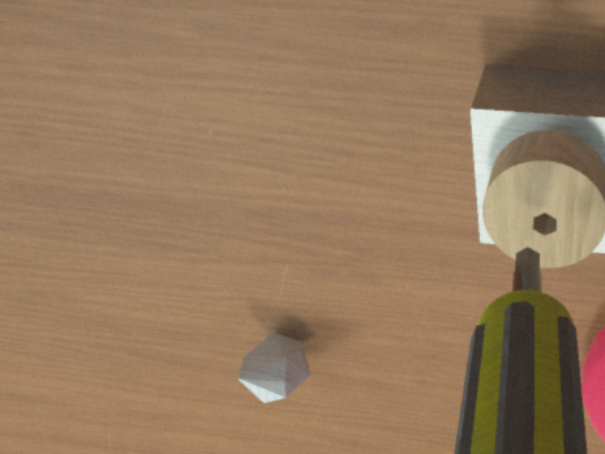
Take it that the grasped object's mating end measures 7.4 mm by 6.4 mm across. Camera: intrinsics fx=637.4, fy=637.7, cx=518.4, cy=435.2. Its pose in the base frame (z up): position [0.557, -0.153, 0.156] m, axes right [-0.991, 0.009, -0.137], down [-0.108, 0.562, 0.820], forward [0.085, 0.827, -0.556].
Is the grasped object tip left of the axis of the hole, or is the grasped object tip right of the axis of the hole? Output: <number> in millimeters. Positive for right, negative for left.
-2.9
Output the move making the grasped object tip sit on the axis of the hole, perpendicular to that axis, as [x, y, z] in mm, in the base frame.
[-2.9, 0.0, 0.0]
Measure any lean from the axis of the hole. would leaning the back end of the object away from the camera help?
yes
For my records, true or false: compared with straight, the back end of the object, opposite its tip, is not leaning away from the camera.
True
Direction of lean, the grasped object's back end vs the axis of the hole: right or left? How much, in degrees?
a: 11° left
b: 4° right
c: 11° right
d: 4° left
b
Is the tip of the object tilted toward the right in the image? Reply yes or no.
no
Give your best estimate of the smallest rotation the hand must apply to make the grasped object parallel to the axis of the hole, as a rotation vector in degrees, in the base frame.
[-15, 7, 0]
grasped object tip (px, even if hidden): (527, 259)
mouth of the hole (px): (544, 224)
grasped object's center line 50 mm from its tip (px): (525, 364)
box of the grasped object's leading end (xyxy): [517, 248, 538, 269]
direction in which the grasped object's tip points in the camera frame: [0.02, -0.65, 0.76]
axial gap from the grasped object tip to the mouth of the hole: 15.1 mm
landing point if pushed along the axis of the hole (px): (534, 223)
